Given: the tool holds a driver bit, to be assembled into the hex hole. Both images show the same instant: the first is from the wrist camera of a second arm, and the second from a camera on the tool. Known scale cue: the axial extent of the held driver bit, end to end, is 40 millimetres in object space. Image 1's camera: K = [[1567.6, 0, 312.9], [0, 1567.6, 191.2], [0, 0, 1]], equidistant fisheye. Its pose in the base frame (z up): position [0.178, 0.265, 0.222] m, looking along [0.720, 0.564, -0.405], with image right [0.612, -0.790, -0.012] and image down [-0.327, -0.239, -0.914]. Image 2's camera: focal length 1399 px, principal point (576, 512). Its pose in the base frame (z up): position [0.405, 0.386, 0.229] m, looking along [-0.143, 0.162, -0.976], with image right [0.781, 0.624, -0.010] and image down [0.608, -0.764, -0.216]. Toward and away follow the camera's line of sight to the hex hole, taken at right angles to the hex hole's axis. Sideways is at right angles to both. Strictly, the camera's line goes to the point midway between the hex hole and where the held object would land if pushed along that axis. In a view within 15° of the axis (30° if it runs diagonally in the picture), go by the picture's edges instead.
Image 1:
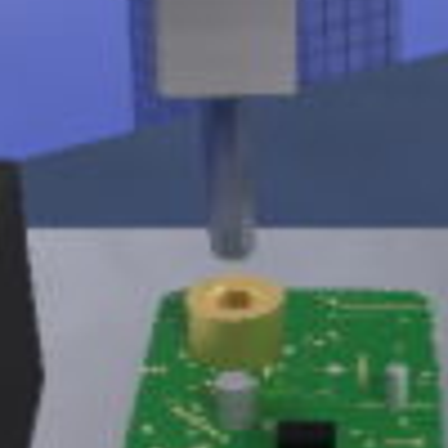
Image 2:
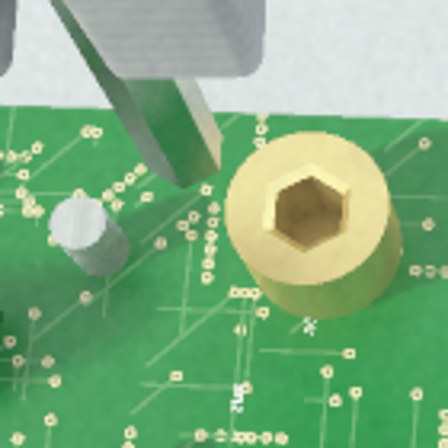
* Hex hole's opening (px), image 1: (235, 296)
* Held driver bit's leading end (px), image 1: (233, 254)
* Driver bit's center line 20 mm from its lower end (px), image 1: (225, 133)
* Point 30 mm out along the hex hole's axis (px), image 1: (228, 124)
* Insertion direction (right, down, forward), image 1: [0.01, 0.91, 0.41]
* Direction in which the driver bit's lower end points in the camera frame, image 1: [0.04, 0.92, 0.38]
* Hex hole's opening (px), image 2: (307, 207)
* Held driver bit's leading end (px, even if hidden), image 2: (187, 155)
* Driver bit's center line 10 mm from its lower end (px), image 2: (156, 96)
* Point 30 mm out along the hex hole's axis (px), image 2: (228, 38)
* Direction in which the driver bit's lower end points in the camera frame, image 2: [-0.01, 0.24, 0.97]
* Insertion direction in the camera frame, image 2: [0.01, 0.22, 0.98]
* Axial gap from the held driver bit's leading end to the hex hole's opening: 12 mm
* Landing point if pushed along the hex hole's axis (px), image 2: (221, 211)
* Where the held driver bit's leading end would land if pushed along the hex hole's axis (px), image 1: (235, 320)

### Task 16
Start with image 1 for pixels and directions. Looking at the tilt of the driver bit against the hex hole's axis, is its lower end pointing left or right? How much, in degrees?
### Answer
Right, 1°

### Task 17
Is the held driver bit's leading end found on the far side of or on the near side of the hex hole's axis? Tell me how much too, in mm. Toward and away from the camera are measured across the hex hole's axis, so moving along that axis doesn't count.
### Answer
Near side, 8 mm

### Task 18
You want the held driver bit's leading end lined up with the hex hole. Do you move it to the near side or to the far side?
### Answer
Far side

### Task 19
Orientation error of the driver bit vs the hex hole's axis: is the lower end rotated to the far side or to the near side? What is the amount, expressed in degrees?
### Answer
Near side, 1°
